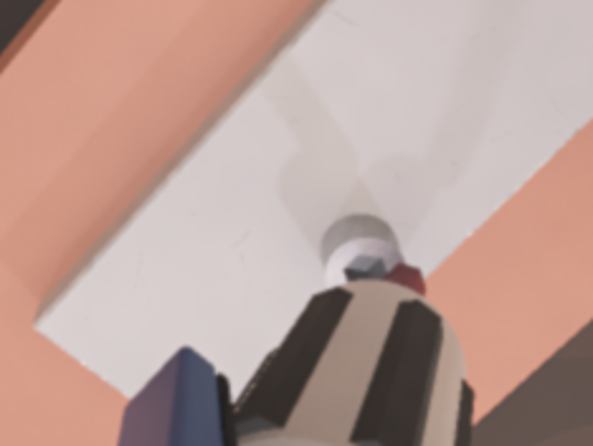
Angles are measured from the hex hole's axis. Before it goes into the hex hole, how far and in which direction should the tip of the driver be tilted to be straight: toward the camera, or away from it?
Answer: 17° toward the camera
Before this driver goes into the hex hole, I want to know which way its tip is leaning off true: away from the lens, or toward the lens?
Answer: Away from the lens
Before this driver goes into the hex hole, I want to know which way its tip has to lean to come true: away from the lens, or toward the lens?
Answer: Toward the lens
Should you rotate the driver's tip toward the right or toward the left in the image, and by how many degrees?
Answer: Toward the left, 10°
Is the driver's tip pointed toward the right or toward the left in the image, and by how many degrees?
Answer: Toward the right, 10°
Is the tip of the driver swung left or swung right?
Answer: It's swung right.
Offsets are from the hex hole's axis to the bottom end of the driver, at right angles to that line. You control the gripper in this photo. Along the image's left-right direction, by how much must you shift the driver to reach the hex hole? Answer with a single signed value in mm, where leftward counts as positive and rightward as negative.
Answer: +5.7 mm
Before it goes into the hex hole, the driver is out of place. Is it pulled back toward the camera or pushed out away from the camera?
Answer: Pushed out
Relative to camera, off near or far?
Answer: Far
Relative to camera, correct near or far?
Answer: Near
